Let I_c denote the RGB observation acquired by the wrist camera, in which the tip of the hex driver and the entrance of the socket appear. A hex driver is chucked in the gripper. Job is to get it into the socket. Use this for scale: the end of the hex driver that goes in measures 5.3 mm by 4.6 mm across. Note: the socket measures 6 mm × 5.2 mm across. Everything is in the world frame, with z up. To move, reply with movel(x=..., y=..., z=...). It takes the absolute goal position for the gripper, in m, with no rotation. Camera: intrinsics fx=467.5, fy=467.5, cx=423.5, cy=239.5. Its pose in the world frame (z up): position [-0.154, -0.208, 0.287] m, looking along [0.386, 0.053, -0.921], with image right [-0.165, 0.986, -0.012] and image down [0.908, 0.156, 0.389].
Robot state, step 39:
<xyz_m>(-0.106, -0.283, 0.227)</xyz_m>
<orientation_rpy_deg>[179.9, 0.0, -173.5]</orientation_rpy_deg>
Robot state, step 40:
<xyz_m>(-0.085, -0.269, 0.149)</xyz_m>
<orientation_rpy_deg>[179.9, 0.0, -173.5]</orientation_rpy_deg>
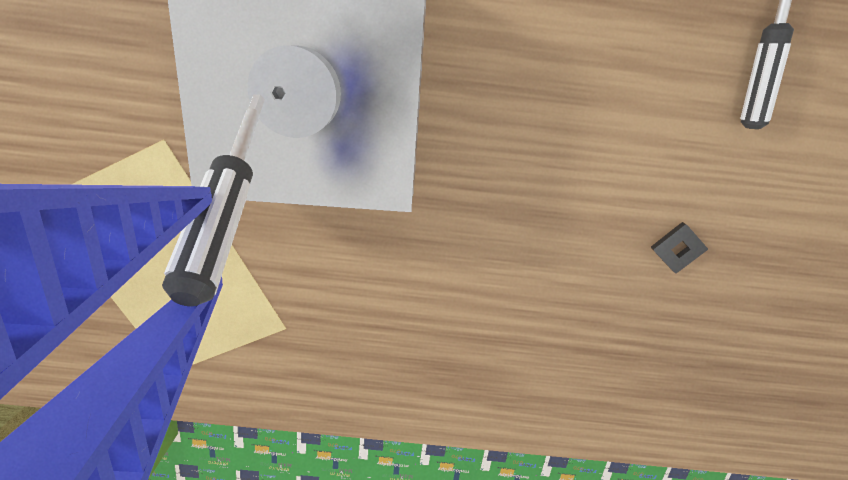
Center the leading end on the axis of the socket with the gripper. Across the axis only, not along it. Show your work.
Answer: Now at (-0.085, -0.269, 0.149)
Move by (0.000, 0.001, 0.000)
x: -0.085 + 0.000 = -0.085
y: -0.269 + 0.001 = -0.268
z: 0.149 + 0.000 = 0.149
So: movel(x=-0.085, y=-0.268, z=0.149)
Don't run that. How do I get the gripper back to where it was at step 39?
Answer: movel(x=-0.106, y=-0.283, z=0.227)
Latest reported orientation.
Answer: [179.9, 0.0, -173.5]
